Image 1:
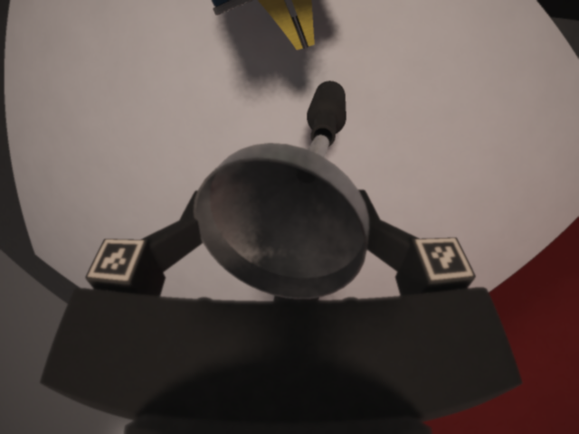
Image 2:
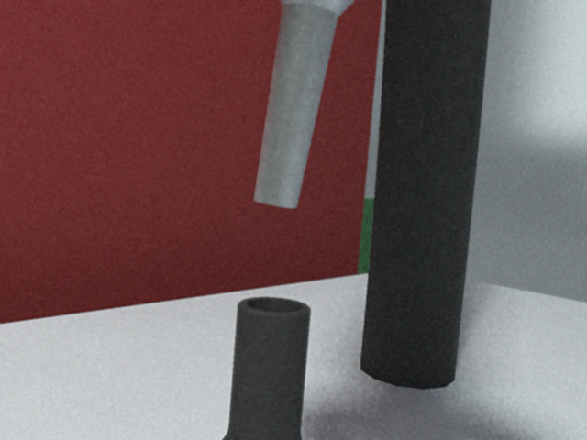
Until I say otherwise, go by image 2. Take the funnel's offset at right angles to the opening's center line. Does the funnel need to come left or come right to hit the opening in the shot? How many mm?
Right, 1.5 mm
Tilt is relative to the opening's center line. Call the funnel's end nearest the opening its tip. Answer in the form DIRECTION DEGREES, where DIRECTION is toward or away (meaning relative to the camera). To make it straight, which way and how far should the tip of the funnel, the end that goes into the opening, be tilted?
toward 2
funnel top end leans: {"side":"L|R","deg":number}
{"side":"R","deg":6}
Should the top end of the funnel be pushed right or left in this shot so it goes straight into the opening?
Left.
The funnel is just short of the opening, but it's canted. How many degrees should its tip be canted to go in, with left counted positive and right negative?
-6°
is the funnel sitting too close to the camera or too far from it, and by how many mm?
too close to the camera, 4.7 mm
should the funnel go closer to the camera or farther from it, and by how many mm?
farther from the camera, 4.7 mm
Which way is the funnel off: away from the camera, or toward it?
toward
